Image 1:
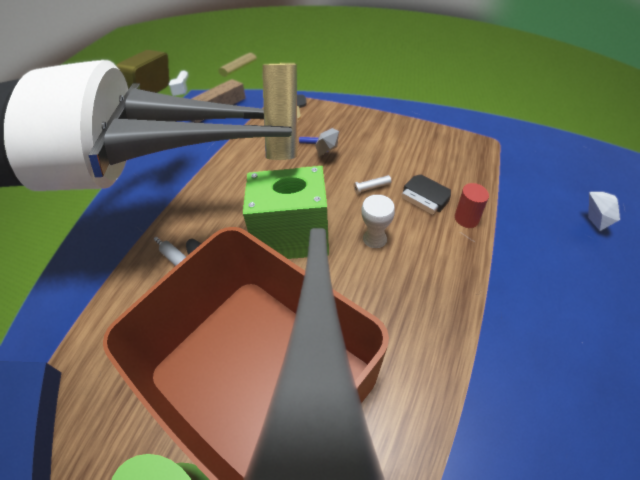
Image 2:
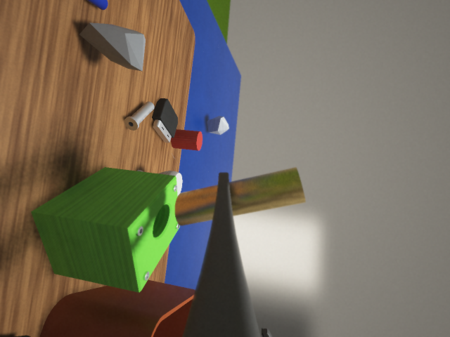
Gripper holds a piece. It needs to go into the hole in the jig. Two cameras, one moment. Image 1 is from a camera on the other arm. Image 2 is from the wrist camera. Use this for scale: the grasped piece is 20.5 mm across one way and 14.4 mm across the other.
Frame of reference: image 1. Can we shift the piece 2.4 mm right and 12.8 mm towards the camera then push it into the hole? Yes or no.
No. Swing the piece's back end 6° left and 19° towards the camera, pivoting on its tip. Turn it 4° clockwise, as seen from its back end. Then make that move, and slide it straight in.
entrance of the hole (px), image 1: (289, 184)
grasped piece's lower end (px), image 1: (281, 156)
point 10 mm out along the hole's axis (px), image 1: (287, 172)
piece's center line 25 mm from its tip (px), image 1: (280, 118)
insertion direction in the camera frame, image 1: [0.05, 0.64, 0.77]
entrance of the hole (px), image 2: (163, 220)
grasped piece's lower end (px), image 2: (182, 208)
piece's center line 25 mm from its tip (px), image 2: (229, 198)
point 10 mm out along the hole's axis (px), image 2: (180, 223)
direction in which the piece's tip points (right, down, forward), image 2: [-0.95, 0.23, 0.23]
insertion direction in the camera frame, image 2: [-0.98, -0.11, 0.18]
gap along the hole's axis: 13.4 mm
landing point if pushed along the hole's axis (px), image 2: (158, 204)
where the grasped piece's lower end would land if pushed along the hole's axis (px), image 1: (283, 172)

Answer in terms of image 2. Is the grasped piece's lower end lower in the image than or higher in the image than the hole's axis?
higher

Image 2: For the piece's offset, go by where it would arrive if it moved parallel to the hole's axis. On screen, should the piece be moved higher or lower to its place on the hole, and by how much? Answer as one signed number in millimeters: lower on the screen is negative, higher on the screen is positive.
-7.7 mm
